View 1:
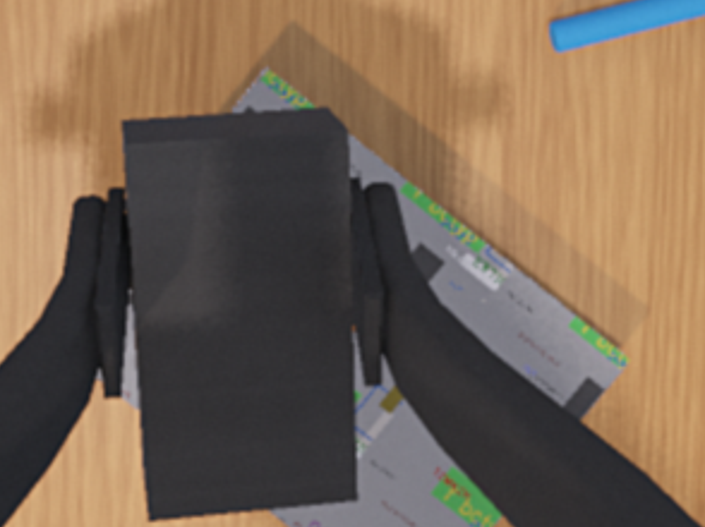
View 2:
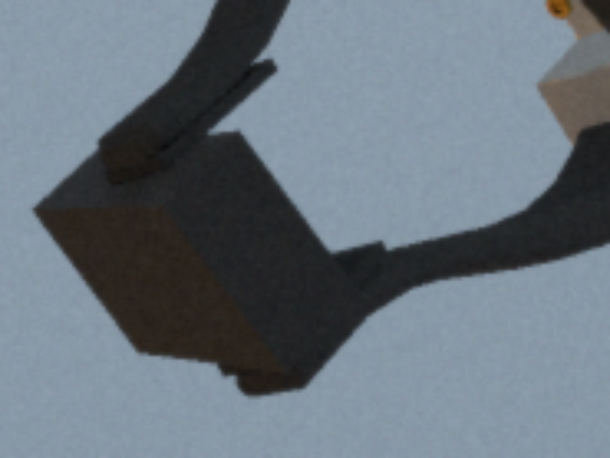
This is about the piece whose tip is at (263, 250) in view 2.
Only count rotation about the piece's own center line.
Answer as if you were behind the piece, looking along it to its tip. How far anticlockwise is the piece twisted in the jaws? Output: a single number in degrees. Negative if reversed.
-5.9
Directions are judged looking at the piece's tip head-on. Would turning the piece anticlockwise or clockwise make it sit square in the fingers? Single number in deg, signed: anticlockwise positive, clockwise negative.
-5.9
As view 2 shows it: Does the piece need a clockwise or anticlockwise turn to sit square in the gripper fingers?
clockwise
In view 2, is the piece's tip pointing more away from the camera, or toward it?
toward
